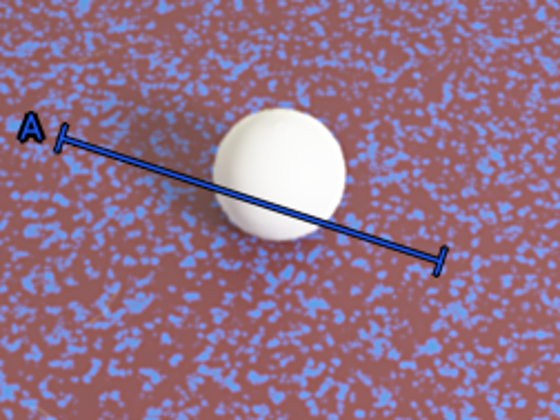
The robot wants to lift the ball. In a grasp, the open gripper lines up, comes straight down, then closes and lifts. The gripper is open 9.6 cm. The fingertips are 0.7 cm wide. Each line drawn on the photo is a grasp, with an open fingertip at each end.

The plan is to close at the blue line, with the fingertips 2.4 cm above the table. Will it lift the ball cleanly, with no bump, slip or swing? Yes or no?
No
